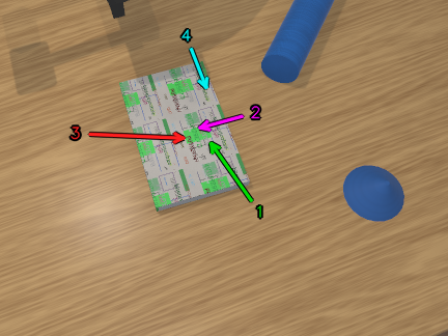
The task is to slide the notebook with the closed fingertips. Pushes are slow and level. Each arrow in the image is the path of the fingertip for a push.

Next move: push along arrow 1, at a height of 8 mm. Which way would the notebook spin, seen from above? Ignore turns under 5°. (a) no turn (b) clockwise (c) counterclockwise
c
